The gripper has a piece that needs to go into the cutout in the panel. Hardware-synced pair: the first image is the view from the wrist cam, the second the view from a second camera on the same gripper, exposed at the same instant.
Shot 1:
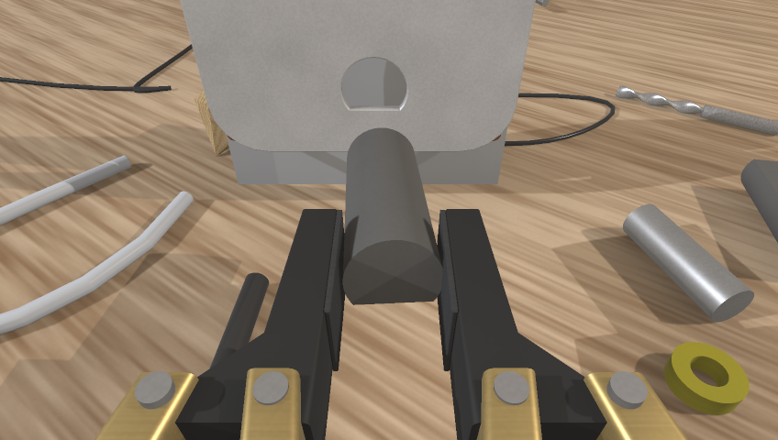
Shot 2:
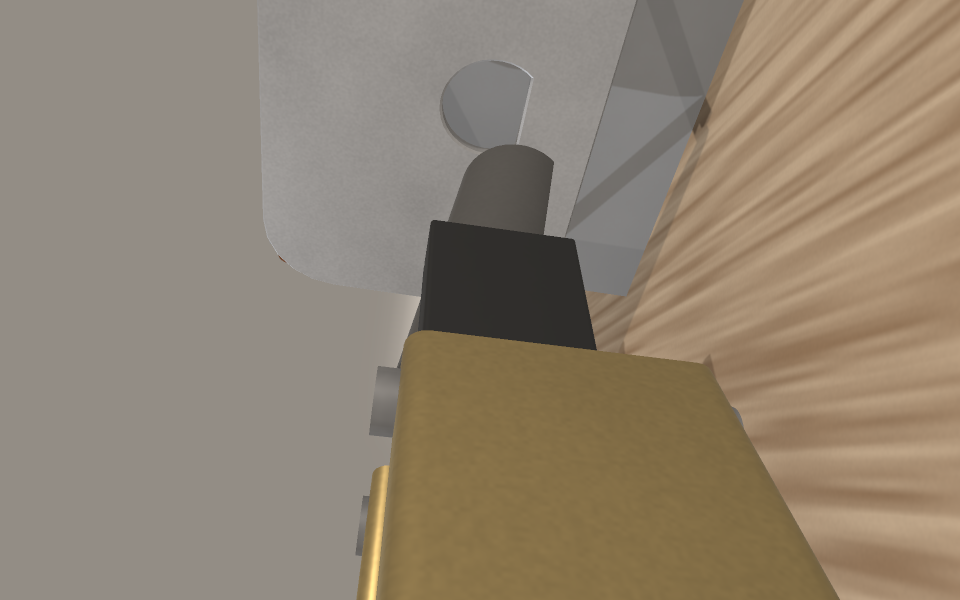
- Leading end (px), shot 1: [381, 159]
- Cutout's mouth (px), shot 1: [374, 90]
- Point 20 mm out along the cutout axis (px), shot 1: [372, 120]
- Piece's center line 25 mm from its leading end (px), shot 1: [385, 206]
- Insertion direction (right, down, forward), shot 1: [0.00, -0.64, 0.77]
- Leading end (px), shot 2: [514, 194]
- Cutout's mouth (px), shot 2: [492, 110]
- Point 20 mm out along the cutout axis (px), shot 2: [490, 159]
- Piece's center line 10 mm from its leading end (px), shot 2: [507, 223]
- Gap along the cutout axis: 35.1 mm
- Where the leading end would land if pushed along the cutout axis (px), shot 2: [512, 101]
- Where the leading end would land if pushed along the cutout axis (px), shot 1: [382, 101]
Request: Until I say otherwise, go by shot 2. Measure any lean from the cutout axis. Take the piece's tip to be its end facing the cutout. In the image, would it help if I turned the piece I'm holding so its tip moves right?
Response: No
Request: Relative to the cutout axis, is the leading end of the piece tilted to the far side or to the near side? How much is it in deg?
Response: 5° to the far side
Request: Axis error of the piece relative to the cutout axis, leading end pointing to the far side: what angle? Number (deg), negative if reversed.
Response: 5
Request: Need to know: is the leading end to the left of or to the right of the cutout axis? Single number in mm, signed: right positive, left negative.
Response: 4.3
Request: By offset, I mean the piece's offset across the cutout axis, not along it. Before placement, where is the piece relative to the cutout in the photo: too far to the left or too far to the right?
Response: It's too far to the right.
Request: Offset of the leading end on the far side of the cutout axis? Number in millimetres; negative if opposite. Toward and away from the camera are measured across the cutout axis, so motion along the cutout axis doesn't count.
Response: -2.0
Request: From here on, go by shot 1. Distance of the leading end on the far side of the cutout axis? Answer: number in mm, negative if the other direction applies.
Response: 3.7
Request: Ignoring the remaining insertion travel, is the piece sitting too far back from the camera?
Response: Yes.
